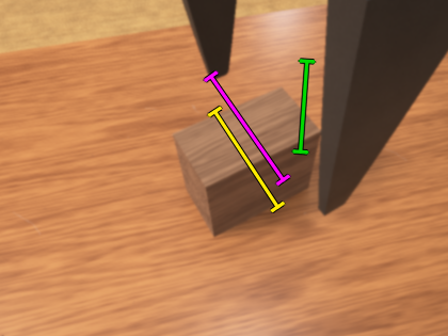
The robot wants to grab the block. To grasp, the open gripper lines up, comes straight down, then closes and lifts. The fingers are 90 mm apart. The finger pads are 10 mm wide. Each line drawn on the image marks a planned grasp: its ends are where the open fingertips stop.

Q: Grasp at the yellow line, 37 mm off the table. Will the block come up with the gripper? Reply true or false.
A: true
